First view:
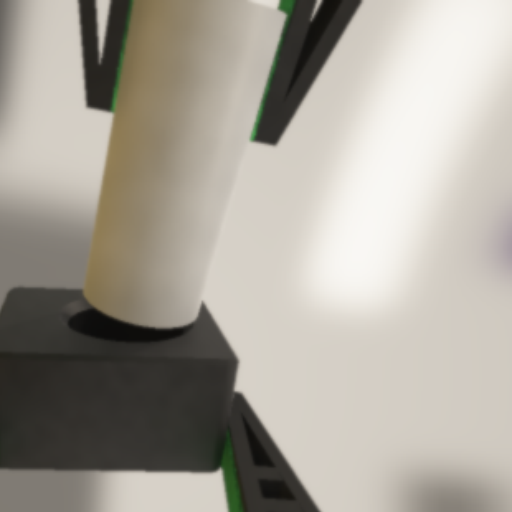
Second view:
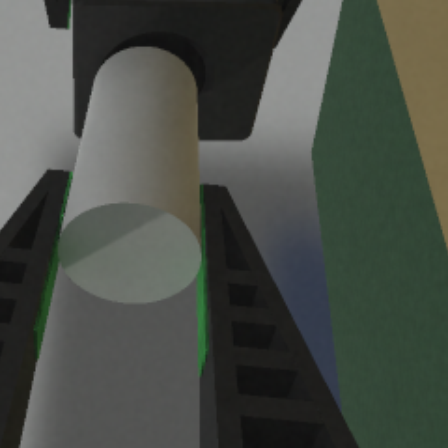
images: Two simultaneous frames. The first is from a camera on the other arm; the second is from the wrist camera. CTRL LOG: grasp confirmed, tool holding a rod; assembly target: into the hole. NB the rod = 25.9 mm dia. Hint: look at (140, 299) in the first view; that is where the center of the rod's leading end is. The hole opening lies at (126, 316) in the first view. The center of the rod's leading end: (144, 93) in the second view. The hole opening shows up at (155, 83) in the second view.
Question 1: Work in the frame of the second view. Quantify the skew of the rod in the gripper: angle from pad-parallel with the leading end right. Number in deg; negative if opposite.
0

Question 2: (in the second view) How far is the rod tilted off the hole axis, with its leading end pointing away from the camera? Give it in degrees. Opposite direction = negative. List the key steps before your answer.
Leading end at (144, 93)
50 mm back along its center line: (131, 234)
If it were straight, that would be at (162, 253)
The difference has a component of 20.2 px closer to the camera
At about 3.28 px/mm, that's 20.2 / 3.28 = 6.2 mm
Its back end leans asin(6.2 / 50) = 7° that way, so its leading end points farther from the camera
Answer: 7

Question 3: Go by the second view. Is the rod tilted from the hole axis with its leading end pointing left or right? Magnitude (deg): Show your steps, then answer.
Leading end at (144, 93)
50 mm back along its center line: (131, 234)
If it were straight, that would be at (162, 253)
The difference has a component of 27.9 px left
At about 5.26 px/mm, that's 27.9 / 5.26 = 5.3 mm
Its back end leans asin(5.3 / 50) = 6° that way, so its leading end points right
Answer: right, 6°
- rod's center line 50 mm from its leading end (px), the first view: (201, 39)
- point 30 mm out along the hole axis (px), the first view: (136, 175)
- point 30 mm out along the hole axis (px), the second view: (166, 165)
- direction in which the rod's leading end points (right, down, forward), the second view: [0.07, -0.63, 0.77]
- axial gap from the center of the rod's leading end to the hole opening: 4.0 mm
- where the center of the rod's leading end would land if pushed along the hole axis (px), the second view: (143, 83)
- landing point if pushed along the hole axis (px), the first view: (139, 316)

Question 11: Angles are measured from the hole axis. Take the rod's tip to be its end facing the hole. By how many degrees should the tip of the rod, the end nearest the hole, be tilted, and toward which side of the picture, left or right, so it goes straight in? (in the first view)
8° to the right

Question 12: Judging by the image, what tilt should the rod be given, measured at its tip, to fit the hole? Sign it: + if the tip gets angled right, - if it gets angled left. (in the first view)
8°
